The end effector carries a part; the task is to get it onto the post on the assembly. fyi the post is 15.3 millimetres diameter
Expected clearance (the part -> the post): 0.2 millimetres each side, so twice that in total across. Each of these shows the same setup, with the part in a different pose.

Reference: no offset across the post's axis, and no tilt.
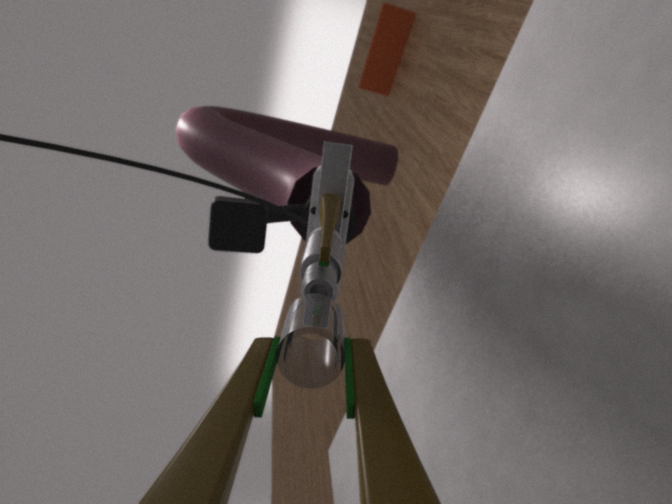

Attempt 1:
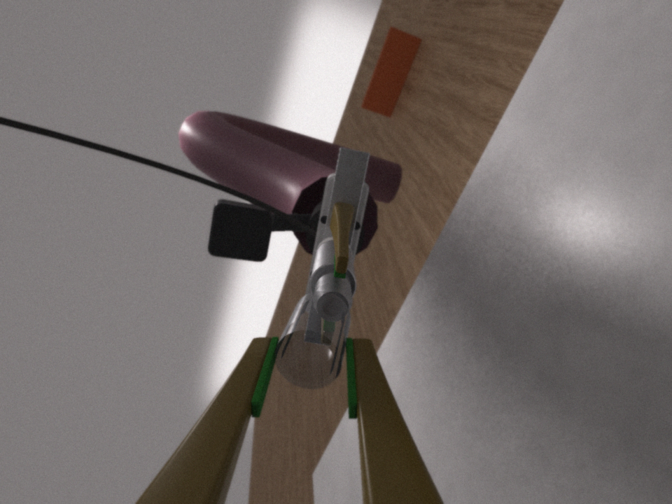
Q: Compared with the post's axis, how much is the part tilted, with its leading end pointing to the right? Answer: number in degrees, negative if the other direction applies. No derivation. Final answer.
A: 7

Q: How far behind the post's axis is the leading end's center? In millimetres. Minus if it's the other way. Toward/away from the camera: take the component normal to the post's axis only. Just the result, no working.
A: 0.3

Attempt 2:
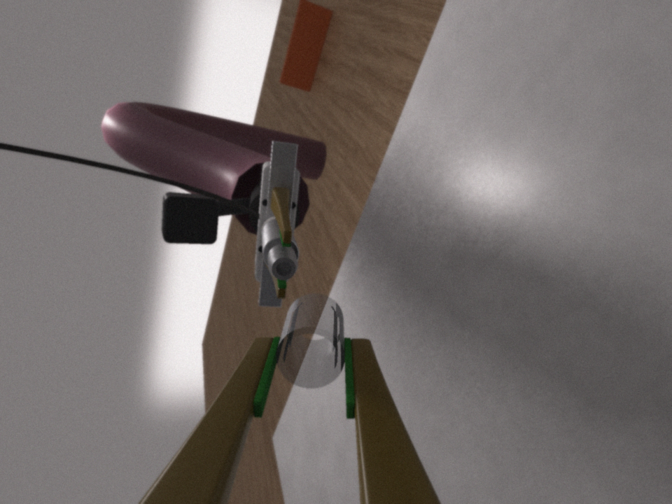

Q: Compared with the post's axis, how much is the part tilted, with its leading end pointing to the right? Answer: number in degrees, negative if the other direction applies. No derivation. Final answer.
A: 10

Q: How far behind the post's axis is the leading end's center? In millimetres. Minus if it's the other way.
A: -0.2

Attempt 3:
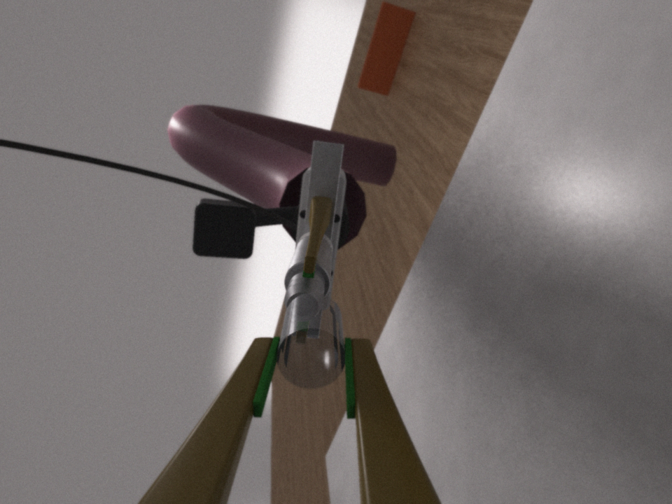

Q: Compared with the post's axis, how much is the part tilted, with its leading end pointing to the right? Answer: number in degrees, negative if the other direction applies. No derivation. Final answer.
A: -2

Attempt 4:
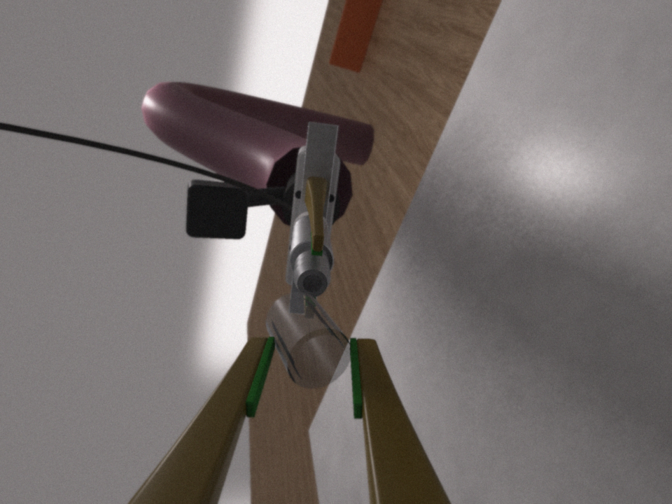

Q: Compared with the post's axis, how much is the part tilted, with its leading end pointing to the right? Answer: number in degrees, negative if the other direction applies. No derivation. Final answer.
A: -18

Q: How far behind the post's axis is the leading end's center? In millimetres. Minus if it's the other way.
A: 4.4

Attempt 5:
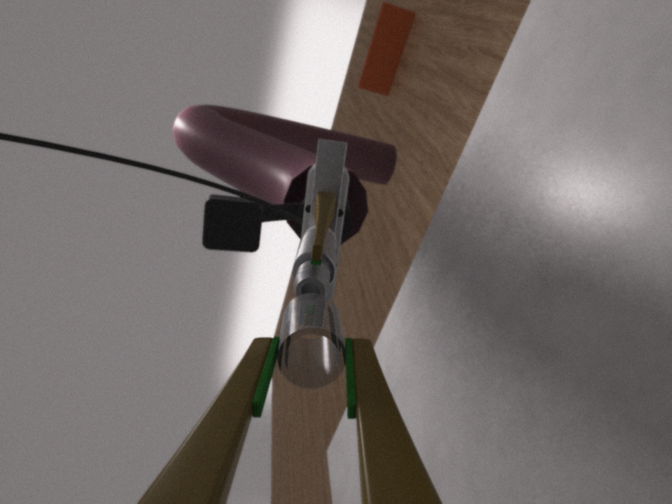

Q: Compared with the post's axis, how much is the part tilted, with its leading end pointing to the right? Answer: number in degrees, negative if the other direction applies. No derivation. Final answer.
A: -4

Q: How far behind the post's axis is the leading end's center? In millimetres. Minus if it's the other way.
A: 1.0

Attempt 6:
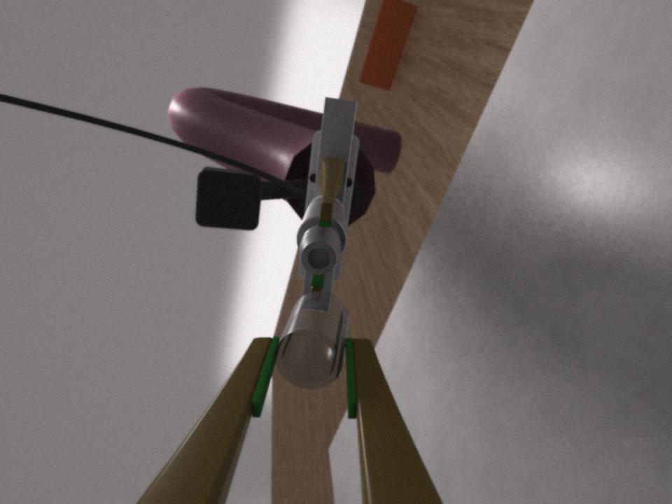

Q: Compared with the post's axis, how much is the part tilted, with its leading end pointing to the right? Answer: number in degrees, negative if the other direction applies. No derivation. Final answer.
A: 5

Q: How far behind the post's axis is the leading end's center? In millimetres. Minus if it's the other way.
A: 20.8

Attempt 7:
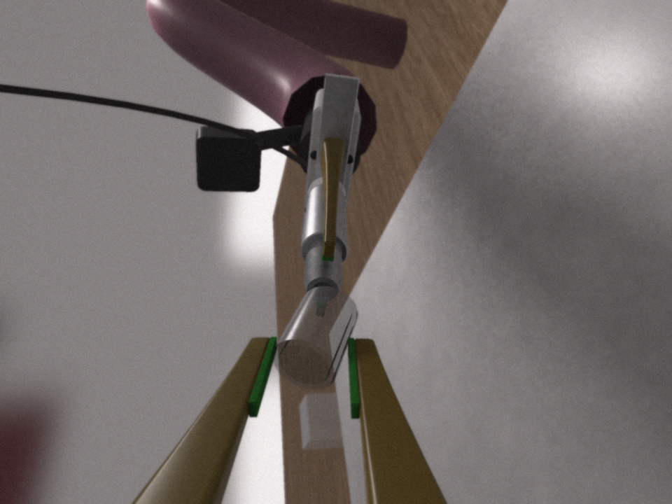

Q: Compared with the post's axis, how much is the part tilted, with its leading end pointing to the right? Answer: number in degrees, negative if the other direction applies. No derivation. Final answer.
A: 16

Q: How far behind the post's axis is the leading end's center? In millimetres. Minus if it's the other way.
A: -2.2
